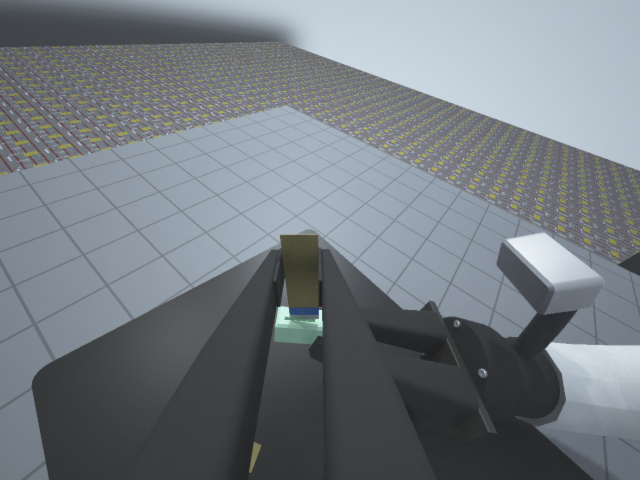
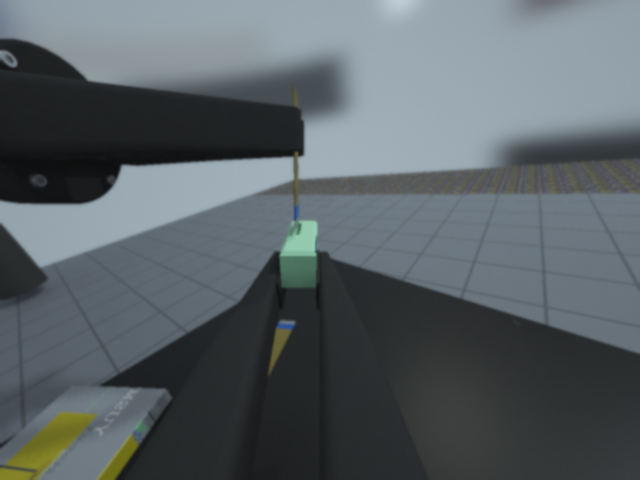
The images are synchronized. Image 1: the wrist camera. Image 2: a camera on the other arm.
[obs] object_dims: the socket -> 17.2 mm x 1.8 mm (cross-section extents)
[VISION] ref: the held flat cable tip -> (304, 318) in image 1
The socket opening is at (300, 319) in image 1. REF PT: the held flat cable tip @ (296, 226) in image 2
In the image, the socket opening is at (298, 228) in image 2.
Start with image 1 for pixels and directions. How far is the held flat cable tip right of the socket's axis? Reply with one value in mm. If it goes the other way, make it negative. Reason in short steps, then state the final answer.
Tip at (304, 318), socket at (300, 319)
Gap along the axis ≈ 2.0 mm
Pushed straight in, it lands at (304, 320)
Its miss has a component of 4.4 px right
Scale that way ≈ 1.75 px/mm
Offset = 4.4 / 1.75 = 2.5 mm
Final answer: +2.5
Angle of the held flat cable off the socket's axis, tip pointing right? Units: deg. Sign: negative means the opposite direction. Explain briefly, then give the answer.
Tip at (304, 318)
50 mm back along its center line: (299, 249)
If it were straight, that would be at (316, 250)
The difference has a component of 16.4 px left
At about 2.25 px/mm, that's 16.4 / 2.25 = 7.3 mm
Its rear end leans asin(7.3 / 50) = 8° that way, so its tip points right
Final answer: +8
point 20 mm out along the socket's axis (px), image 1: (303, 296)
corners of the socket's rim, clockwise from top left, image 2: (298, 222), (301, 222), (299, 234), (295, 234)
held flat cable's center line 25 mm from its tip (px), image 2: (296, 172)
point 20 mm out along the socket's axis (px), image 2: (297, 187)
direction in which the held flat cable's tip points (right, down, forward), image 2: [-0.01, 0.97, 0.24]
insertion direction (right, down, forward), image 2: [0.00, 0.92, 0.38]
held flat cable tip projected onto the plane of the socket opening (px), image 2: (296, 230)
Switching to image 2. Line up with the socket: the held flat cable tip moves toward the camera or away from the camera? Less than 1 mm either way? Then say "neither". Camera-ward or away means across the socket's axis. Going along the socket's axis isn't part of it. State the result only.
away
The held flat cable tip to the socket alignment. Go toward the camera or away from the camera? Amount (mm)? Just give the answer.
2.4 mm away
